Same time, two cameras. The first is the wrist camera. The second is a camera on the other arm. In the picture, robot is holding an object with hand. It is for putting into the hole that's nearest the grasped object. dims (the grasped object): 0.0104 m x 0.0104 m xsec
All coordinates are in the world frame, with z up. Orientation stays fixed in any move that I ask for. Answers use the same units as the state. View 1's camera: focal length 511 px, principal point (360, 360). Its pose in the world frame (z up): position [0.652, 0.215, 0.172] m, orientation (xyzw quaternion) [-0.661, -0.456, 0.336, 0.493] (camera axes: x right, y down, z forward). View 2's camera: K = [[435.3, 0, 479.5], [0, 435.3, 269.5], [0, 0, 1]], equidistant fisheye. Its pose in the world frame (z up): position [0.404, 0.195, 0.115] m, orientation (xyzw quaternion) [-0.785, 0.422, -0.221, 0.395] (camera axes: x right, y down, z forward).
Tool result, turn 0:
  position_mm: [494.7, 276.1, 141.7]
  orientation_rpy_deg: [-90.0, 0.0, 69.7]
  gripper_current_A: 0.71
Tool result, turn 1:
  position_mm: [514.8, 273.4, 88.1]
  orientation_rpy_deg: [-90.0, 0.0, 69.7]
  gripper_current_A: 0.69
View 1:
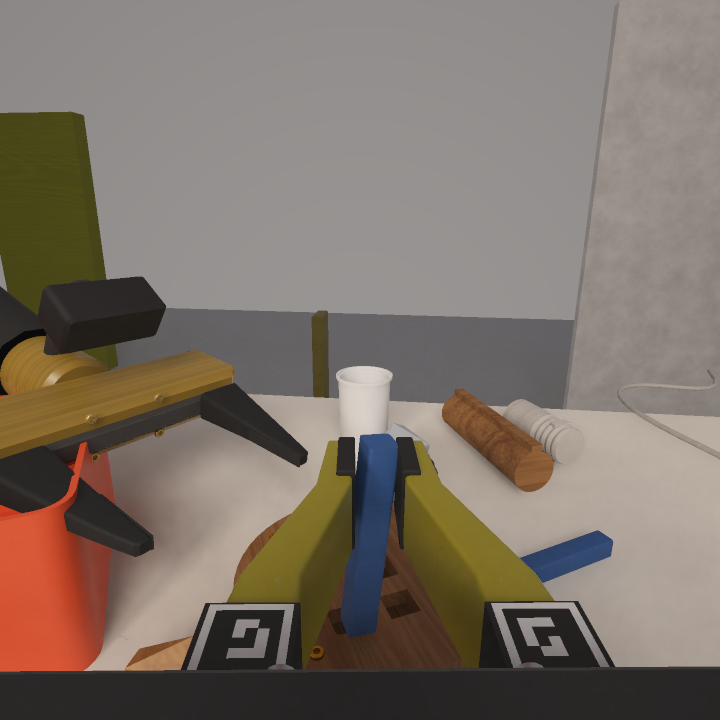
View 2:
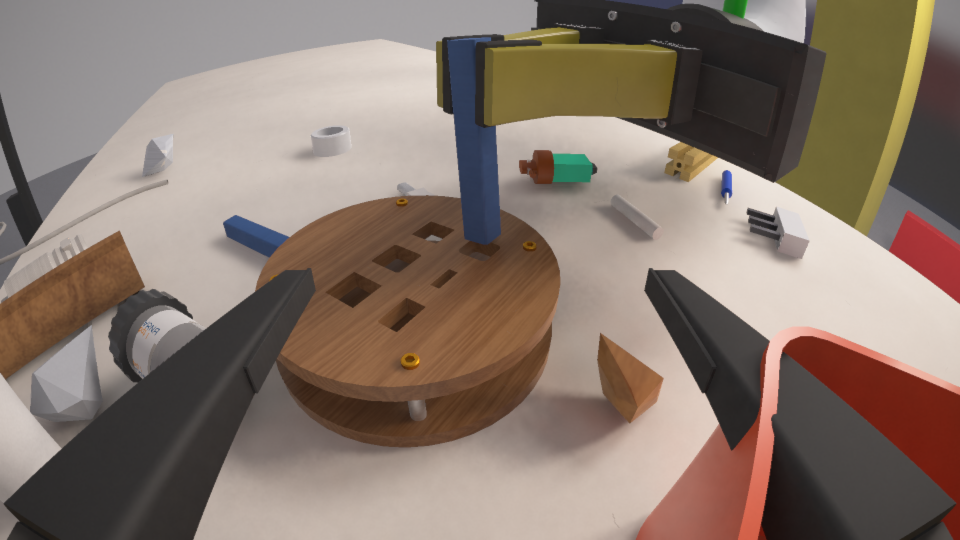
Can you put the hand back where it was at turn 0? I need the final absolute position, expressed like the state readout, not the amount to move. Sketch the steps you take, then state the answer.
Now at [514.8, 273.4, 88.1]
Move by [-20.1, 2.7, 53.6]
x: 514.8 - 20.1 = 494.7
y: 273.4 + 2.7 = 276.1
z: 88.1 + 53.6 = 141.7
Answer: [494.7, 276.1, 141.7]

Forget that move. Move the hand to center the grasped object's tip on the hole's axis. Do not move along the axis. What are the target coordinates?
[509.4, 271.2, 88.1]

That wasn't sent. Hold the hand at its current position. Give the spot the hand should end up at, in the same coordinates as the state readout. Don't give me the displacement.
[514.8, 273.4, 88.1]
